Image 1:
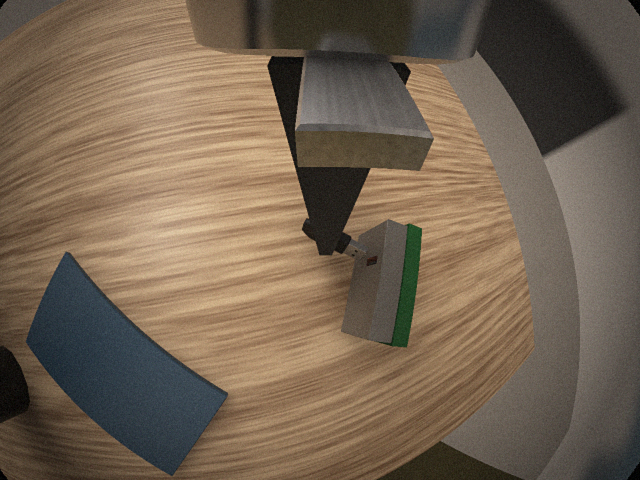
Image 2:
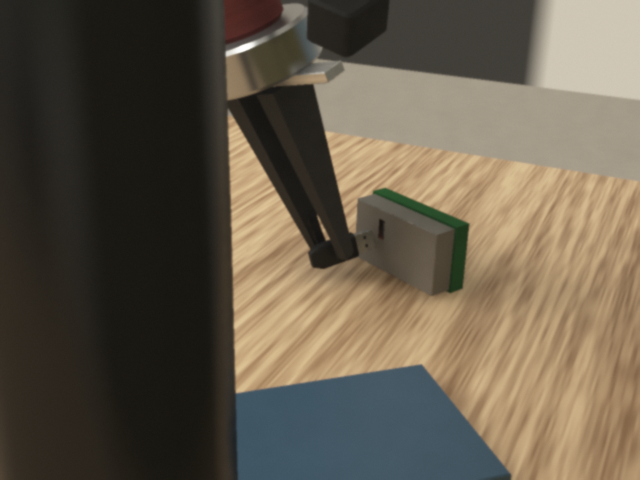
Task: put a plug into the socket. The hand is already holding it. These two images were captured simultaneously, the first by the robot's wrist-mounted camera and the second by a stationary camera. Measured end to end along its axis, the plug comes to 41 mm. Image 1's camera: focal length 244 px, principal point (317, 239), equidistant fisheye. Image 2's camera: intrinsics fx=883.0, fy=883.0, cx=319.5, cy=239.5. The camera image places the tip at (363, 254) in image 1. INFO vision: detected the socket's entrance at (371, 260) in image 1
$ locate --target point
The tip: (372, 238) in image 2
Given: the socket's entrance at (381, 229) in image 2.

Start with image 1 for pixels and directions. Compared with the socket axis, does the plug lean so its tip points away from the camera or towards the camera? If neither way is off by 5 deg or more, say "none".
towards

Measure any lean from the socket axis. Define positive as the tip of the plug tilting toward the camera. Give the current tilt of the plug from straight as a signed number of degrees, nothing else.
15

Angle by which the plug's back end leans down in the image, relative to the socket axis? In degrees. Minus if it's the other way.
-11

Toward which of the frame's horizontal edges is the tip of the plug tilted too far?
Toward the bottom edge

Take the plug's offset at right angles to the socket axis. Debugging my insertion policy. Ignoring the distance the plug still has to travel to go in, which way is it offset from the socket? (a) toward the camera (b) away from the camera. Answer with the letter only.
b

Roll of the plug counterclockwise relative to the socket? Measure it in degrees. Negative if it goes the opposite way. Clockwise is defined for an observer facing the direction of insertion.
+14
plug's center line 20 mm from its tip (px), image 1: (335, 239)
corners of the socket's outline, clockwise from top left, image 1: (367, 258), (377, 255), (376, 263), (366, 266)
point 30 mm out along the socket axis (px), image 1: (325, 247)
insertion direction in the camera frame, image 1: [0.93, 0.28, 0.22]
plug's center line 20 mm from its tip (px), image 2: (343, 248)
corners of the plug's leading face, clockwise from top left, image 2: (368, 228), (371, 229), (376, 247), (373, 246)
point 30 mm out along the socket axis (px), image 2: (343, 240)
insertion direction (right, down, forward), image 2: [0.78, -0.23, 0.58]
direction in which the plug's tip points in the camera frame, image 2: [0.90, -0.32, 0.30]
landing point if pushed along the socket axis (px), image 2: (375, 236)
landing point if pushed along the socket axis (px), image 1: (367, 255)
